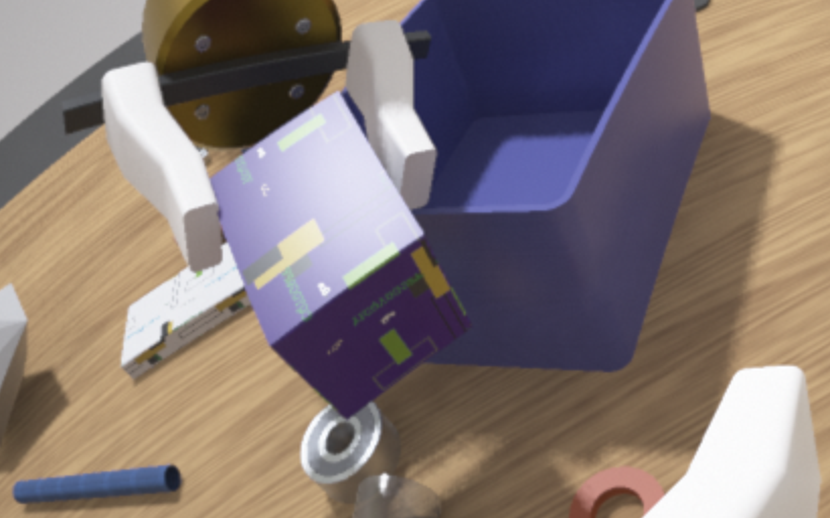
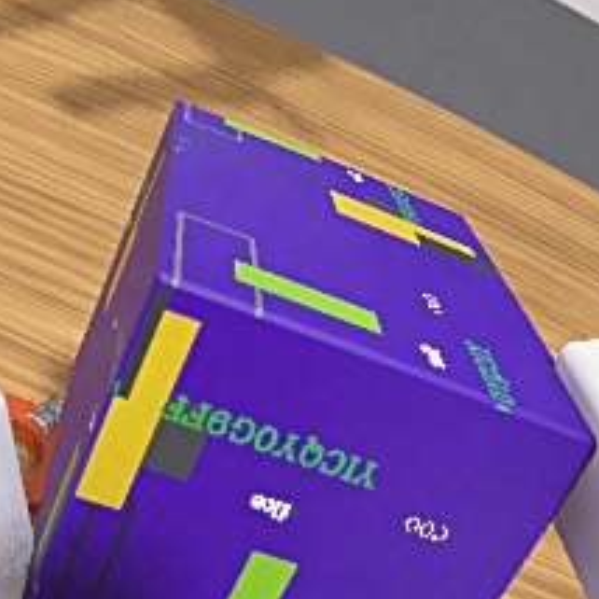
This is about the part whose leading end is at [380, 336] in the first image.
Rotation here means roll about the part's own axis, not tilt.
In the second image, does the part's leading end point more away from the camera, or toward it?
Away
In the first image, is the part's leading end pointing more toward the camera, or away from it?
Toward
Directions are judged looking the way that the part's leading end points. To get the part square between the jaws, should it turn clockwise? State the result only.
No
